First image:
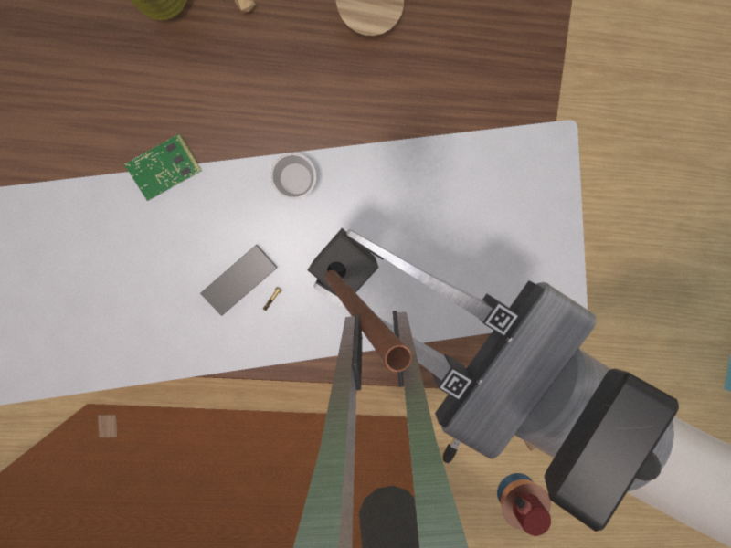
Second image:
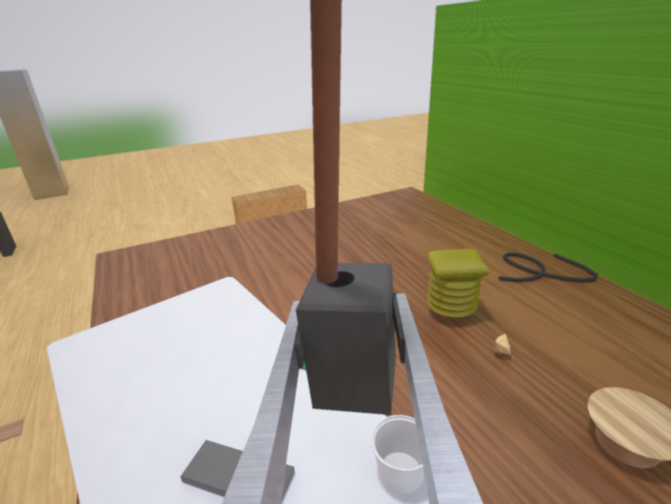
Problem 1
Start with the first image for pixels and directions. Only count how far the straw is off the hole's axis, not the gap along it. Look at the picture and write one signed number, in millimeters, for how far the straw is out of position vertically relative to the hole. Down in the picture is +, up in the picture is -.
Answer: +3.3 mm

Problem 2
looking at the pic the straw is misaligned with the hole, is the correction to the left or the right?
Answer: to the right

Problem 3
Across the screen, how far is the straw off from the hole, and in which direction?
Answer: 3.1 mm to the left

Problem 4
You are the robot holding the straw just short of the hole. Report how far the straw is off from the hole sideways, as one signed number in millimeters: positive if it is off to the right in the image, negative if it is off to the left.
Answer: -3.1 mm

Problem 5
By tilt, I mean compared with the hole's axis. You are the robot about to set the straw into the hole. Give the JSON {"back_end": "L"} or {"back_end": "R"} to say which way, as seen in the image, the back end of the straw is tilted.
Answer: {"back_end": "R"}

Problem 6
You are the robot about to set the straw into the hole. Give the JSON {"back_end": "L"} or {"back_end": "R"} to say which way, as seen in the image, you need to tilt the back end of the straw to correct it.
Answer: {"back_end": "L"}

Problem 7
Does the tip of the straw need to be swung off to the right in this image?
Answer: Yes.
